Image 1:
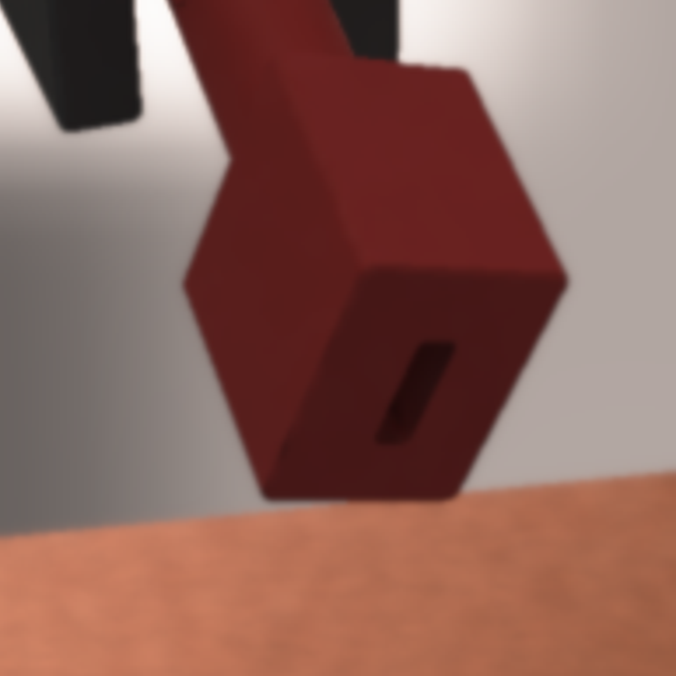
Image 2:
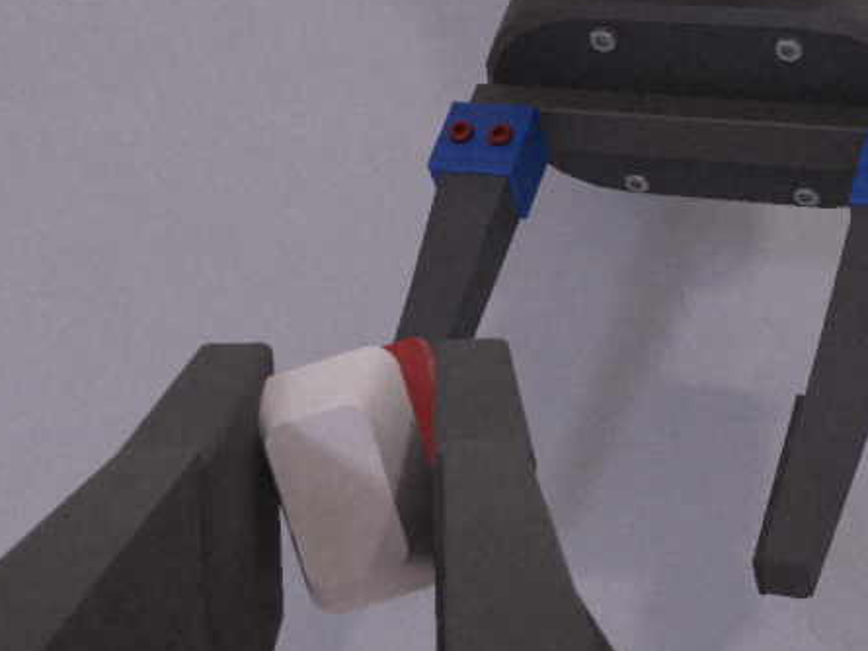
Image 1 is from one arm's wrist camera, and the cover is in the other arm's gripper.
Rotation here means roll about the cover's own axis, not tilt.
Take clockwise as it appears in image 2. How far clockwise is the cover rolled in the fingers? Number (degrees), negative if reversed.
-16
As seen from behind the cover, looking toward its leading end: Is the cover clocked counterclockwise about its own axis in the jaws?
Yes
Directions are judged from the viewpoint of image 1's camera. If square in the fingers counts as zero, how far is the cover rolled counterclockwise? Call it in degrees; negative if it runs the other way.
-16
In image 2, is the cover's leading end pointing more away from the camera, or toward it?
Away
